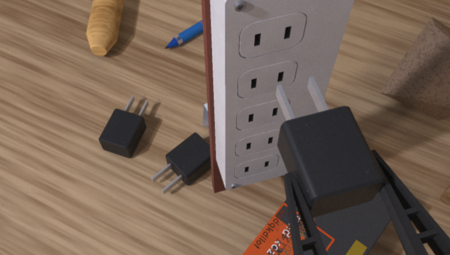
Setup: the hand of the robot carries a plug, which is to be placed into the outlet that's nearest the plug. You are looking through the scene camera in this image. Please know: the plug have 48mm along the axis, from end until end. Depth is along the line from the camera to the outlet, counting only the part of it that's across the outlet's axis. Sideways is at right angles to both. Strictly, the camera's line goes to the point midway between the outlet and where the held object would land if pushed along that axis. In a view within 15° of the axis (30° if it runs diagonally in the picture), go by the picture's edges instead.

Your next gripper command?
It's lined up and straight, so slide it straight in.

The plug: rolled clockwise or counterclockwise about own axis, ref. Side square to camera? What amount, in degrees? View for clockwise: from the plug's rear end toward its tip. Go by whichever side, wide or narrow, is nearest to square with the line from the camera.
clockwise, 19.3°
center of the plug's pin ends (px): [293, 85]
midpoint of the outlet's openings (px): [272, 36]
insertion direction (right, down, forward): [-0.27, -0.84, 0.48]
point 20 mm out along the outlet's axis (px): [289, 75]
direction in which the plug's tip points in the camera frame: [-0.27, -0.83, 0.48]
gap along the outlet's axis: 24.6 mm
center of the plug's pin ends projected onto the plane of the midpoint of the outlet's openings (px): [272, 36]
